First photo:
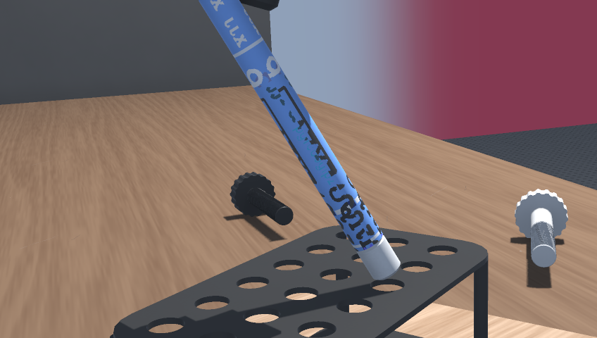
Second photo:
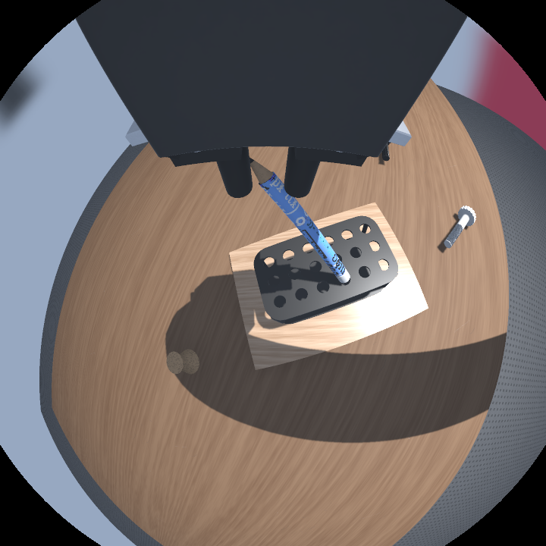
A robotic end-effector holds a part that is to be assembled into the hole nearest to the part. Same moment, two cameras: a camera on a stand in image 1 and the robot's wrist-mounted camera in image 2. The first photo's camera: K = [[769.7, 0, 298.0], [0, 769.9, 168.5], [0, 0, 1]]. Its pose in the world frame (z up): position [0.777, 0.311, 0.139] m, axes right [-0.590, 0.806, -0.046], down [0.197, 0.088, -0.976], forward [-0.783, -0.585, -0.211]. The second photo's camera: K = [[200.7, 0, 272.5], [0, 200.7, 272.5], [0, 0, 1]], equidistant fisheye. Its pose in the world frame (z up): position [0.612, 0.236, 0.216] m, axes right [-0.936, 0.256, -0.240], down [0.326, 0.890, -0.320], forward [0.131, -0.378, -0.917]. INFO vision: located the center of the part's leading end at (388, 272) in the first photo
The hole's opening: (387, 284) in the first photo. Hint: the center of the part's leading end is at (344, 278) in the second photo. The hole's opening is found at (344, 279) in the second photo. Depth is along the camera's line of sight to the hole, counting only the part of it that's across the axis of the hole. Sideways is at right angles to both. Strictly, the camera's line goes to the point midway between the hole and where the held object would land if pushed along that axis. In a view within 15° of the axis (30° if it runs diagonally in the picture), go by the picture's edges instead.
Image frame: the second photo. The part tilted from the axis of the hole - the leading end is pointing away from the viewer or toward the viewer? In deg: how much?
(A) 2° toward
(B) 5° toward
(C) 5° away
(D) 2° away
B
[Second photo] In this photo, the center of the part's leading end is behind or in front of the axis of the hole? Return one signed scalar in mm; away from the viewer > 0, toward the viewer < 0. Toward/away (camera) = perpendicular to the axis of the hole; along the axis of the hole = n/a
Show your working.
The second photo: leading end at (344, 278), hole at (344, 279)
The first photo: leading end at (388, 272), hole at (387, 284)
Let g be the gap along the axis, d the offset away from the second photo's camera, and s the offset to the right in the second photo
s ≈ 0.1 mm
In the second photo it looks 0.9 mm out along the axis: 0.31 g + 0.95 d = 0.9
In the first photo it looks 3.8 mm out along the axis: 0.93 g + 0.33 d + 0.13 s = 3.8
Solving: g = 4.2 mm, d = -0.4 mm
Answer: -0.4
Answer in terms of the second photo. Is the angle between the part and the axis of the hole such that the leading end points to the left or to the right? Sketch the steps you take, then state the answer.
Leading end at (344, 278)
50 mm back along its center line: (317, 241)
If it were straight, that would be at (352, 253)
The difference has a component of 37.8 px to the left
At about 1.59 px/mm, that's 37.8 / 1.59 = 23.8 mm
Its back end leans asin(23.8 / 50) = 28° that way, so its leading end points to the right
Answer: Right
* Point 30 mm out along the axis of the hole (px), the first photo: (385, 191)
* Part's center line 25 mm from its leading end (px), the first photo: (347, 207)
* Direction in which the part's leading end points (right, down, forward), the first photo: [0.52, 0.82, 0.22]
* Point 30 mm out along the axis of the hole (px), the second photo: (348, 266)
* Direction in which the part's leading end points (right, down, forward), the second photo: [0.60, 0.50, 0.62]
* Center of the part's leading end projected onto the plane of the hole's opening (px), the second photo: (344, 279)
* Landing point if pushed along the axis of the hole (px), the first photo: (388, 285)
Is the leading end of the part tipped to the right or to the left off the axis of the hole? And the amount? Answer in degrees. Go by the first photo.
28° right
